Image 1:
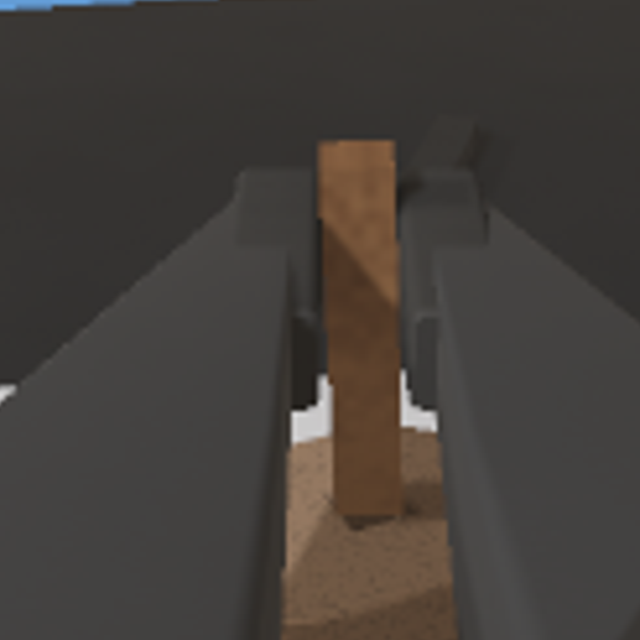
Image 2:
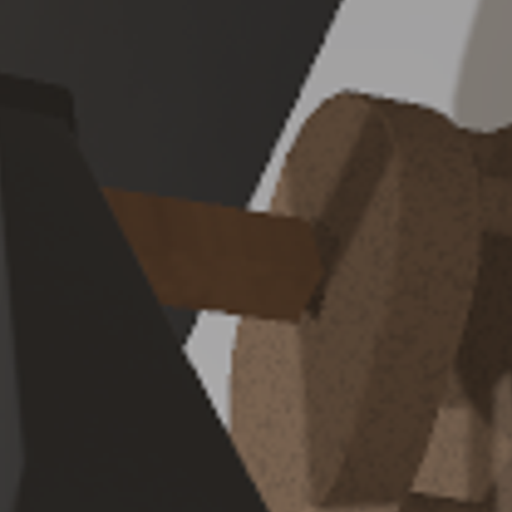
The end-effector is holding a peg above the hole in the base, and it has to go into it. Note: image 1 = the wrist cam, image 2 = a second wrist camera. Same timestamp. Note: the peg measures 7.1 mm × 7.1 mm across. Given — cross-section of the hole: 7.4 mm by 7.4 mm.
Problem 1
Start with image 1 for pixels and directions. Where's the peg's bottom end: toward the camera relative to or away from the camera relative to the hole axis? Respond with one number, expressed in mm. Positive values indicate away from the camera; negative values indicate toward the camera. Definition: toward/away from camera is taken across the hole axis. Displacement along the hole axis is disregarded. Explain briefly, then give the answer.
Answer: Image 1: tip at (368, 496), hole at (371, 502)
Image 2: tip at (302, 271), hole at (314, 267)
Let g be the gap along the axis, d the offset away from image 1's camera, and s the offset to the right in image 1
s ≈ -0.4 mm
In image 1 it looks 0.7 mm out along the axis: 0.83 g + 0.56 d = 0.7
In image 2 it looks 0.6 mm across the axis (down is positive): -0.67 d - 0.74 s = 0.6
Solving: g = 1.1 mm, d = -0.5 mm
Answer: -0.5
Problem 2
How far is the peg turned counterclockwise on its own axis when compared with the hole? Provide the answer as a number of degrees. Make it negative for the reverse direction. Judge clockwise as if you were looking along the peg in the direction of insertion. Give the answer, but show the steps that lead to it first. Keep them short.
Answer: Across its tip, its midline runs from (335, 497) to (401, 495)
Matched to the hole, that would run from (338, 505) to (397, 487)
So it's rolled about 25° clockwise
Answer: -25
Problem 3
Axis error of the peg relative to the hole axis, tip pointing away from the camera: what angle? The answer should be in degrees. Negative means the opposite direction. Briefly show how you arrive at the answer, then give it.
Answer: If it were straight, the peg would be seen about 56° from end-on
It's seen about 56° from end-on
Its rear end leans 56 - 56 = 0°
Answer: 0
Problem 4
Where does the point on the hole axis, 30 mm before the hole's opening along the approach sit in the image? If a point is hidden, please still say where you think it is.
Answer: (370, 248)
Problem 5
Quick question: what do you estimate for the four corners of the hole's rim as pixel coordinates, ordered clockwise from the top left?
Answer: (326, 494), (387, 477), (418, 511), (355, 529)
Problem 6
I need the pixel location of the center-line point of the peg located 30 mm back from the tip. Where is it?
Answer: (359, 242)
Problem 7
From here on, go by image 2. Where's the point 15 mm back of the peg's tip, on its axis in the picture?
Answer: (151, 248)
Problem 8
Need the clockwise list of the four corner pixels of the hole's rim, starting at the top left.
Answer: (311, 218), (338, 243), (317, 317), (291, 289)
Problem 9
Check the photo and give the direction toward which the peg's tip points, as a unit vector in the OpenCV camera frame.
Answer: [0.97, 0.16, 0.17]
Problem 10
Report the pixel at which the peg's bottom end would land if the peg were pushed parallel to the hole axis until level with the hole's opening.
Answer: (313, 273)
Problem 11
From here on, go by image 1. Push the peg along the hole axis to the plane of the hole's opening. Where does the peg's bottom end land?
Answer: (368, 505)
